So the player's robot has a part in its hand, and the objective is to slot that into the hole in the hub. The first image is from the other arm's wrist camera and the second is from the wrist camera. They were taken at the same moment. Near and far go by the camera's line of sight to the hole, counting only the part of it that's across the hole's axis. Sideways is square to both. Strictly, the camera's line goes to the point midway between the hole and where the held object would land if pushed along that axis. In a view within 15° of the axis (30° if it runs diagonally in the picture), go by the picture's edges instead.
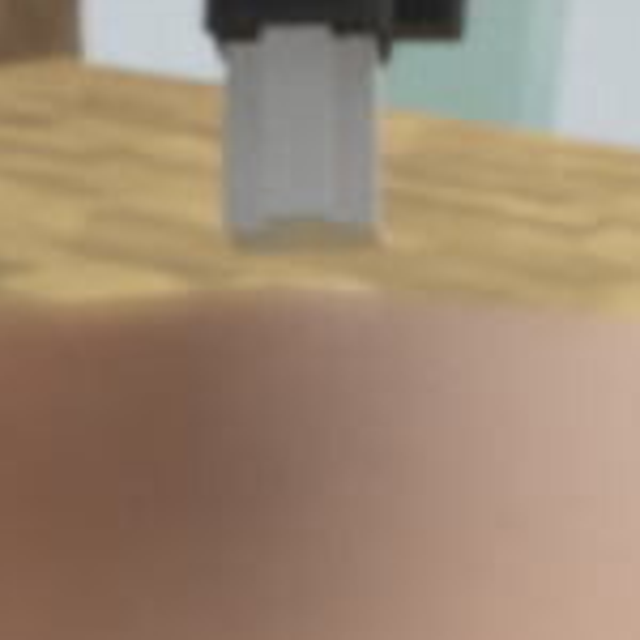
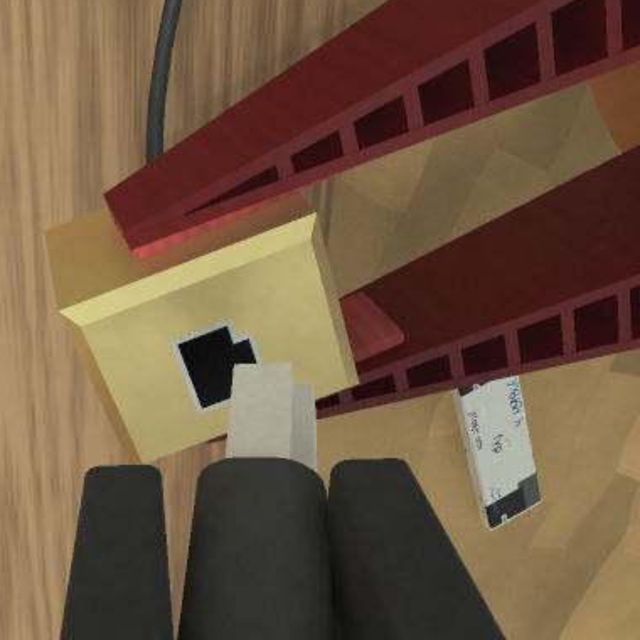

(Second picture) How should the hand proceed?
Tilt the part's tail end 20° to the right, pivoting on its tip. Twist it 7° anticlockwise, as seen from its tail end. Move the part 5 mm to the left and 3 mm further from the camera. Then guide it straight in.
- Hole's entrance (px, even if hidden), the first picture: [260, 392]
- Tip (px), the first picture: [302, 241]
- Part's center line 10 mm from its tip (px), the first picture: [303, 116]
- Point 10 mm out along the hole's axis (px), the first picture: [260, 270]
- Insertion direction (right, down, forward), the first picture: [0.00, 0.96, 0.26]
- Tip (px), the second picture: [267, 398]
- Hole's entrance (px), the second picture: [214, 368]
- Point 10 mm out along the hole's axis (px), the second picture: [235, 415]
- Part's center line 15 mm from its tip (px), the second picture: [263, 498]
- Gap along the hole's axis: 13 mm
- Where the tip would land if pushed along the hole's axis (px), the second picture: [237, 338]
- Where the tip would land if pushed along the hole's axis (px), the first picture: [302, 402]

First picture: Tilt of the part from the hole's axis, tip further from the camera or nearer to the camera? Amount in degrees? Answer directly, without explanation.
21° nearer

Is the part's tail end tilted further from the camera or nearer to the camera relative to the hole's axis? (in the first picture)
Further

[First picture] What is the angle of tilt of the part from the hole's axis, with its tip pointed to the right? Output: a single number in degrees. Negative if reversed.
0
